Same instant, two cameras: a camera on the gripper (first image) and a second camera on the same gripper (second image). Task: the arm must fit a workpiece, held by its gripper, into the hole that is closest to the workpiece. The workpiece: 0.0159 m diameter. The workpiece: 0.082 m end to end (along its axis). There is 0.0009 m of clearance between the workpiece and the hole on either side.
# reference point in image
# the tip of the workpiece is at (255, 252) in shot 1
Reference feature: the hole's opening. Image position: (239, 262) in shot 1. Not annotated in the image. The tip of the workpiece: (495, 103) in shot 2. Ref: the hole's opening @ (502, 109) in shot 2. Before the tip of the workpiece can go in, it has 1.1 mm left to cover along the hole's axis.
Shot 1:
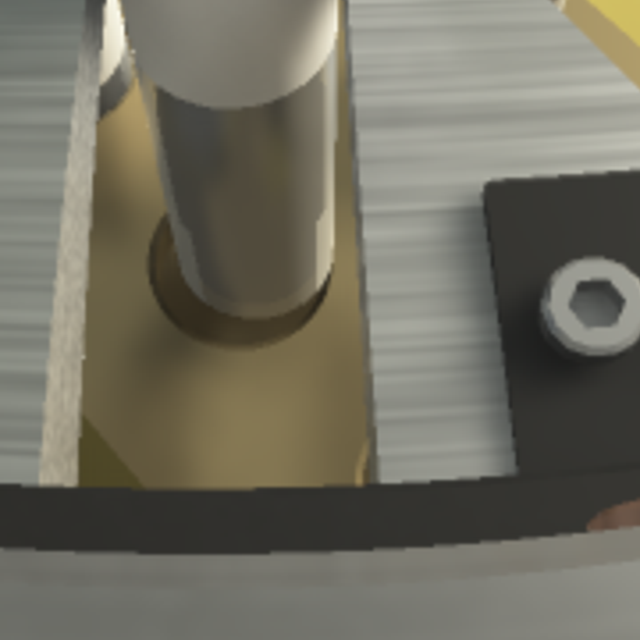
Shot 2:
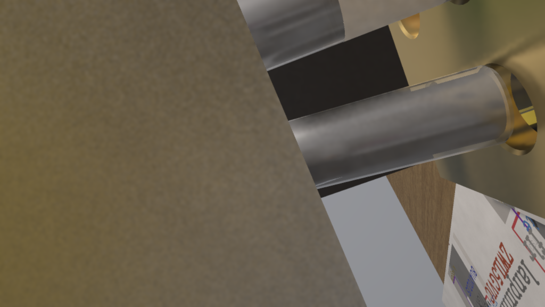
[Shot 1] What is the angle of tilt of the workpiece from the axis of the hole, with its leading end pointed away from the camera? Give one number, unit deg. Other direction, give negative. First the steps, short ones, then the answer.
Leading end at (255, 252)
30 mm back along its center line: (239, 96)
If it were straight, that would be at (249, 142)
The difference has a component of 47.9 px away from the camera
At about 11.14 px/mm, that's 47.9 / 11.14 = 4.3 mm
Its tail end leans asin(4.3 / 30) = 8° that way, so its leading end points toward the camera
=> -8
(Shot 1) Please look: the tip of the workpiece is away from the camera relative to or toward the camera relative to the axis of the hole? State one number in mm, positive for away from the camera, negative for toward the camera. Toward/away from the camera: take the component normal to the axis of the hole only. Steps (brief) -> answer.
Shot 1: leading end at (255, 252), hole at (239, 262)
Shot 2: leading end at (495, 103), hole at (502, 109)
Let g be the gap along the axis, d the offset away from shot 1's camera, and s the offset to the right in shot 1
s ≈ 1.8 mm
In shot 1 it looks 0.8 mm out along the axis: 0.29 g + 0.96 d - 0.02 s = 0.8
In shot 2 it looks 0.6 mm out along the axis: 0.89 g + 0.32 d - 0.32 s = 0.6
Solving: g = 1.1 mm, d = 0.5 mm
=> 0.5
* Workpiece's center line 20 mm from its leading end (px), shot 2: (392, 130)
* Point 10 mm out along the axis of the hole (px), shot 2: (452, 127)
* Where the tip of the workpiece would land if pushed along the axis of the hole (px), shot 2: (501, 101)
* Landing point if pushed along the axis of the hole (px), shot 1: (256, 255)
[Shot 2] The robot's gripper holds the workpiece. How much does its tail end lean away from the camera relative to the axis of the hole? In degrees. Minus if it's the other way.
6
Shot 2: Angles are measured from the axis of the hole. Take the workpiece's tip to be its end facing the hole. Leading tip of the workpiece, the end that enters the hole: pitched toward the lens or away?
Toward the lens
